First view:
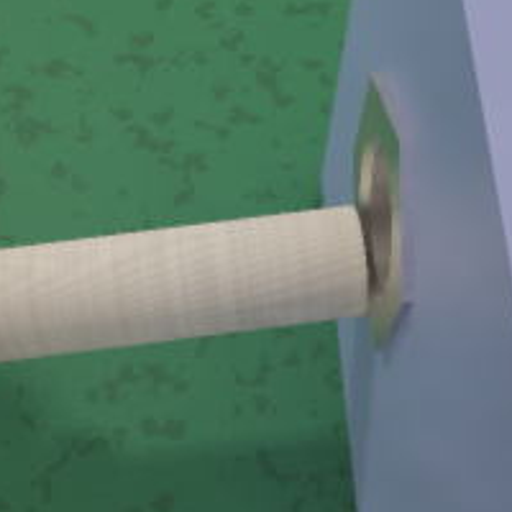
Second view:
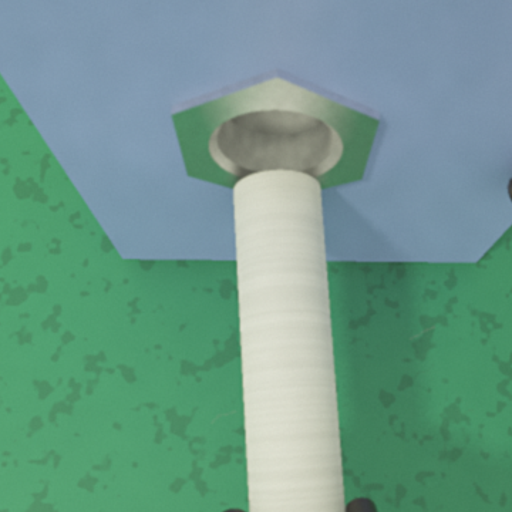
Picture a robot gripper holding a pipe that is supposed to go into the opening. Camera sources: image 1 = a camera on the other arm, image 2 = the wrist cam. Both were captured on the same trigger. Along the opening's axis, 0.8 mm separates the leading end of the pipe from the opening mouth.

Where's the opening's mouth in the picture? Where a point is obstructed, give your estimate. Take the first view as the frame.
(374, 217)

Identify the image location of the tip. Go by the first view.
(357, 260)

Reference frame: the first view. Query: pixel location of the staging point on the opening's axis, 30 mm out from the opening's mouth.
(188, 228)

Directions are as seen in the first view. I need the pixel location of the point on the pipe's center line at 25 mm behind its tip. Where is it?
(218, 278)

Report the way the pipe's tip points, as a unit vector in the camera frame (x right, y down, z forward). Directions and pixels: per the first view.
[0.99, -0.13, 0.02]

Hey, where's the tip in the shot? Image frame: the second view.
(277, 190)

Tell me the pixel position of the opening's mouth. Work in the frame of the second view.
(276, 150)

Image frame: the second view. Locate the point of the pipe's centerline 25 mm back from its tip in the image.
(283, 297)

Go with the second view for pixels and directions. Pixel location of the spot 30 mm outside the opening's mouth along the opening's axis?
(276, 292)

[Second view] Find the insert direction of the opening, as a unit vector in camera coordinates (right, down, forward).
[-0.02, -0.98, 0.21]

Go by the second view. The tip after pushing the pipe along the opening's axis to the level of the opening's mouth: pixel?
(277, 187)

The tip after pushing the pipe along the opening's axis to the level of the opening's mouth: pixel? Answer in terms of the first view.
(361, 260)

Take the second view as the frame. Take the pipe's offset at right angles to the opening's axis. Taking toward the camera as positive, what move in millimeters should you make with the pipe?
16 mm

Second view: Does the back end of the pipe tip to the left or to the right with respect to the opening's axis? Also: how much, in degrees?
3° right

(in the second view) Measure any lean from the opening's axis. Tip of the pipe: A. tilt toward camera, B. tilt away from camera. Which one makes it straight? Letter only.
B

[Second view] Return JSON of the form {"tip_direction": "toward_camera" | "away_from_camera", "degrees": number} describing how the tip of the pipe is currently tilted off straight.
{"tip_direction": "toward_camera", "degrees": 2}
